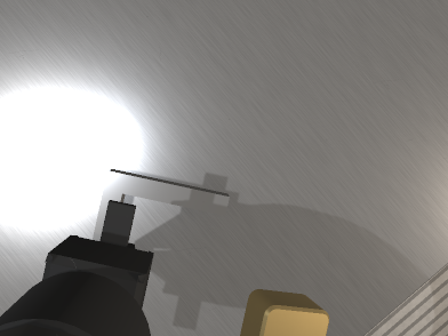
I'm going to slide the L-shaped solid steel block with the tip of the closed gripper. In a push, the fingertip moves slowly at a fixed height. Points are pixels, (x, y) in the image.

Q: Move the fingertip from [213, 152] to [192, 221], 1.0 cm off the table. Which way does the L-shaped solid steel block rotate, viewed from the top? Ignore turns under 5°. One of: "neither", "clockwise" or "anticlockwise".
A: clockwise
